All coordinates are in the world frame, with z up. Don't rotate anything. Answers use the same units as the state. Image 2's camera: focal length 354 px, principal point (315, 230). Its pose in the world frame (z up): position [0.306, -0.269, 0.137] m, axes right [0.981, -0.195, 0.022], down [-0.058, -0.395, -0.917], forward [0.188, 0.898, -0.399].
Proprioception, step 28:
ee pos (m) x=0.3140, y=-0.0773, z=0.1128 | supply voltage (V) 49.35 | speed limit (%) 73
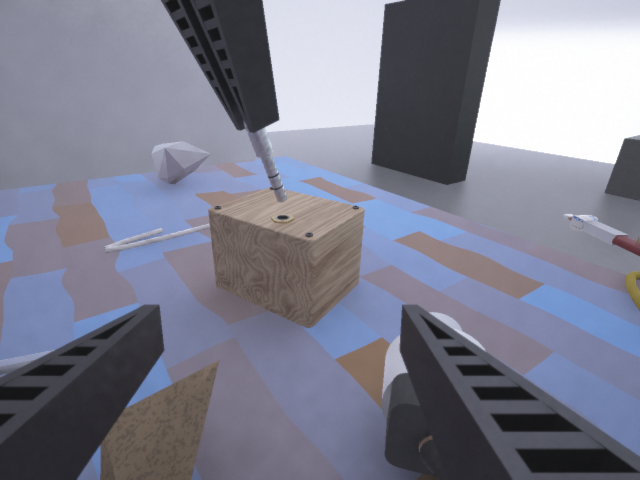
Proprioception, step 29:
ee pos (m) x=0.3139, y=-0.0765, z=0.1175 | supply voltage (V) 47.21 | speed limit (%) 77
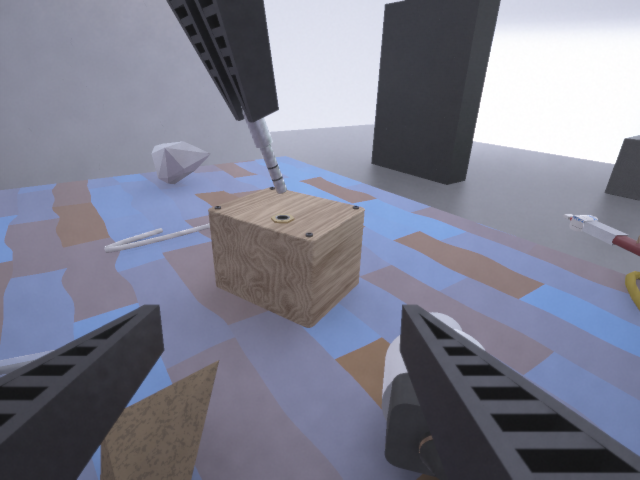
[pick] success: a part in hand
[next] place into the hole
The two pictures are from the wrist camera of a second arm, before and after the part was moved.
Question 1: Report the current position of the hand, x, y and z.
x=0.3139, y=-0.0765, z=0.1175
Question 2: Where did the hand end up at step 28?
x=0.3140, y=-0.0773, z=0.1128
